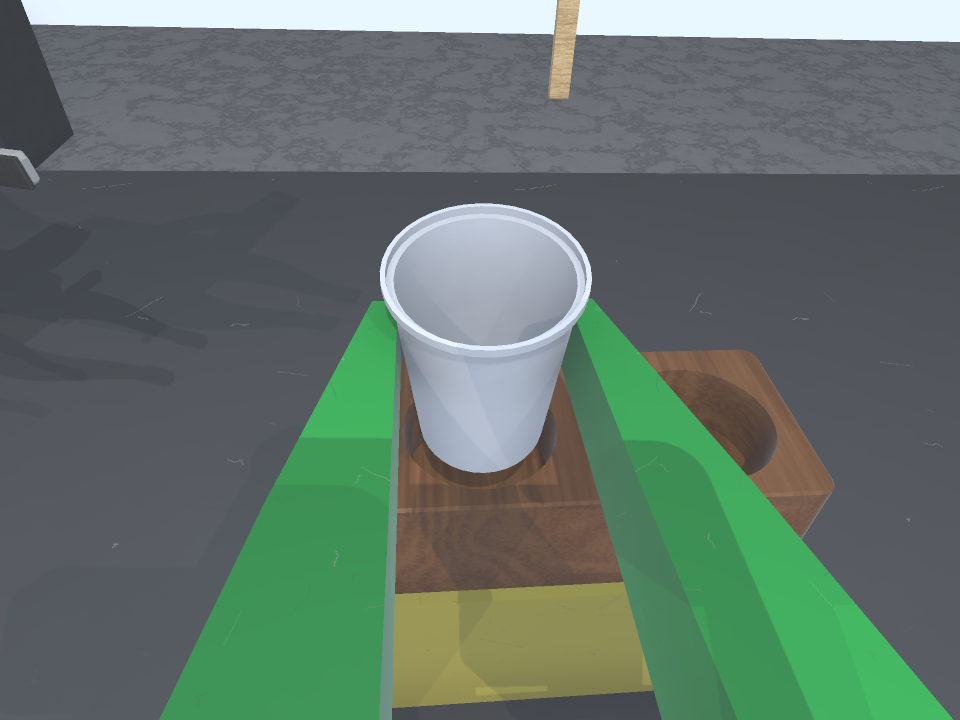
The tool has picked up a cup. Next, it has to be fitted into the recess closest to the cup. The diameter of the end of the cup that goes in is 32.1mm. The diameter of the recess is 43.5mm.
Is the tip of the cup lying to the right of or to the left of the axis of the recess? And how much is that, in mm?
0 mm
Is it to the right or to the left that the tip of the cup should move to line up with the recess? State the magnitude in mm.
0 mm
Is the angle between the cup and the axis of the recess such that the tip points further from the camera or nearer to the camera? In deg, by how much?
Further, 10 deg
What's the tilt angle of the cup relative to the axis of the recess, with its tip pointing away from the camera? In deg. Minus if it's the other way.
10
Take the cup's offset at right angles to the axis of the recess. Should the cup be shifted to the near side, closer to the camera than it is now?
No
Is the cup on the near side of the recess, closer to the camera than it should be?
Yes
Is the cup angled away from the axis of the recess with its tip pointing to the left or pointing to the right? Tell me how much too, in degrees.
Right, 1 deg
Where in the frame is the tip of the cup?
(481, 418)
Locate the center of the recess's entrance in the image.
(479, 427)
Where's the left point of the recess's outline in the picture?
(403, 423)
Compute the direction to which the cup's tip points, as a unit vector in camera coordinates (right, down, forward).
[-0.02, 0.63, 0.78]
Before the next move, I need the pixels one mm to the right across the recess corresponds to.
3.5
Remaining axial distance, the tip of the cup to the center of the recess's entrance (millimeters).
11 mm
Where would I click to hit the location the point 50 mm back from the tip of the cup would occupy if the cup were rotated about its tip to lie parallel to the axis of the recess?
(489, 253)
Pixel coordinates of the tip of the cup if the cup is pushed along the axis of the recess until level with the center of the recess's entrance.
(480, 445)
